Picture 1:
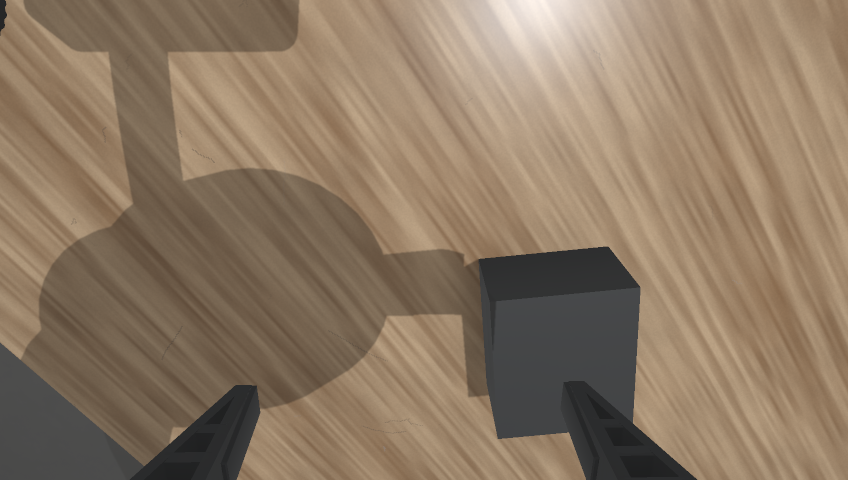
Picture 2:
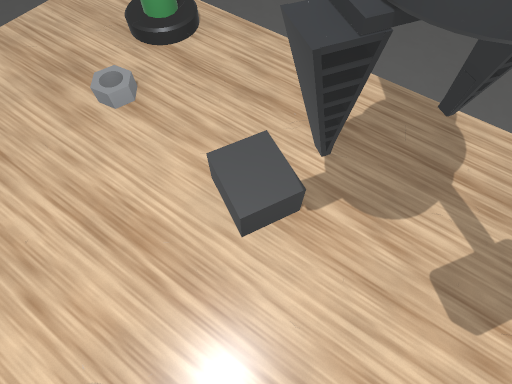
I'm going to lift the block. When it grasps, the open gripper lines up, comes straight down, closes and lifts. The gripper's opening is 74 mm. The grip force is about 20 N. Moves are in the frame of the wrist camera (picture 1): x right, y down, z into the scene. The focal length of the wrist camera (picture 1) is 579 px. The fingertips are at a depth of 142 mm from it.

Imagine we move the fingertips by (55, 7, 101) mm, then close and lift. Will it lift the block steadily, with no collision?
Yes
